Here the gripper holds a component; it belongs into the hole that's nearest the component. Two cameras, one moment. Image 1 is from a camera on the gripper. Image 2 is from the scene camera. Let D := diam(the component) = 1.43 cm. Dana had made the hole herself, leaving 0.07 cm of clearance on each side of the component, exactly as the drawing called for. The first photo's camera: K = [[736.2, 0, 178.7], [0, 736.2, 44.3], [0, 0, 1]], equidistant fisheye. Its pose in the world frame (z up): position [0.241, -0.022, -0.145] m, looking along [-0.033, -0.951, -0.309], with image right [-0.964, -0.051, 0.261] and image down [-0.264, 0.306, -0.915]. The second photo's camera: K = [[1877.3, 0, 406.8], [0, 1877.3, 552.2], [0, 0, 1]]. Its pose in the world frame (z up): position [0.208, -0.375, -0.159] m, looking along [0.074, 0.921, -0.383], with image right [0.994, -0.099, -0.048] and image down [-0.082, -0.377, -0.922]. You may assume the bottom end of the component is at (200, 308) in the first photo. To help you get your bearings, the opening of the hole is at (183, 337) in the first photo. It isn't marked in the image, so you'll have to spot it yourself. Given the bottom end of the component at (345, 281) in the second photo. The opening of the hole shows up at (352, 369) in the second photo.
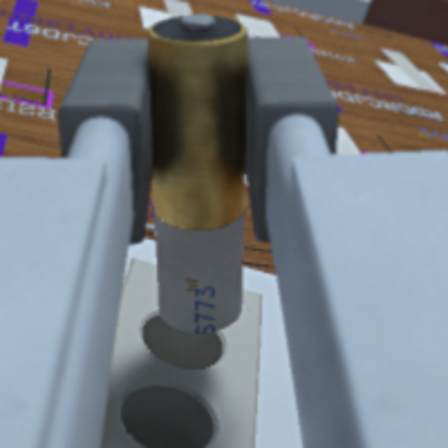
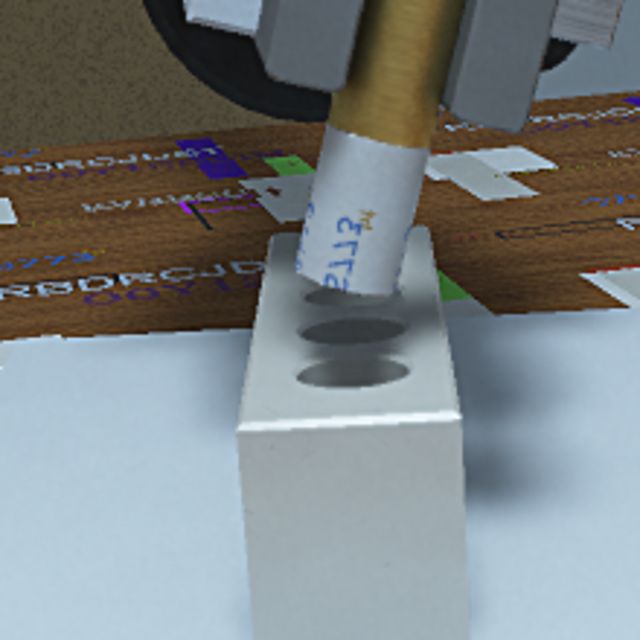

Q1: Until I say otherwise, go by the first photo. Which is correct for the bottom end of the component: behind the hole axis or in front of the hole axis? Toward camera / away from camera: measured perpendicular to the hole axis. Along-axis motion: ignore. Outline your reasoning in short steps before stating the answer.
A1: The first photo: tip at (200, 308), hole at (183, 337)
The second photo: tip at (345, 281), hole at (352, 369)
Let g be the gap along the axis, d the offset away from the first photo's camera, and s the offset to the right in the first photo
s ≈ 0.9 mm
In the first photo it looks 5.7 mm out along the axis: 0.77 g + 0.64 d = 5.7
In the second photo it looks 12.2 mm out along the axis: 0.96 g - 0.29 d + 0.04 s = 12.2
Solving: g = 11.3 mm, d = -4.6 mm
Final answer: In front

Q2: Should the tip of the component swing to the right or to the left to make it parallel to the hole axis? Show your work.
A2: Tip at (200, 308)
50 mm back along its center line: (197, 26)
If it were straight, that would be at (295, 40)
The difference has a component of 96.7 px to the left
At about 6.97 px/mm, that's 96.7 / 6.97 = 13.9 mm
Its back end leans asin(13.9 / 50) = 16° that way, so its tip points to the right
Final answer: Left

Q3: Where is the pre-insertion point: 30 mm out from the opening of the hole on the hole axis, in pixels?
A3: (232, 205)

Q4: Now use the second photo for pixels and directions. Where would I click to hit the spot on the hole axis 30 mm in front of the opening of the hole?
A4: (339, 150)

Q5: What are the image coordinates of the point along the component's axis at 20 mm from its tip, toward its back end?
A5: (378, 138)

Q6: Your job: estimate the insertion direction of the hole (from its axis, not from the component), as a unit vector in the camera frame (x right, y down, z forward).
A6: [0.05, 0.92, 0.38]

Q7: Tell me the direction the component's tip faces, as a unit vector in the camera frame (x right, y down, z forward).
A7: [-0.23, 0.91, 0.35]

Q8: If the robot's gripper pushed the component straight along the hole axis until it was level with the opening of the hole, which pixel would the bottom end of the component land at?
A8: (350, 360)

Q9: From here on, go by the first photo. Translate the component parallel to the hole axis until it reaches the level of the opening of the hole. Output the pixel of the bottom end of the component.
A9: (183, 354)
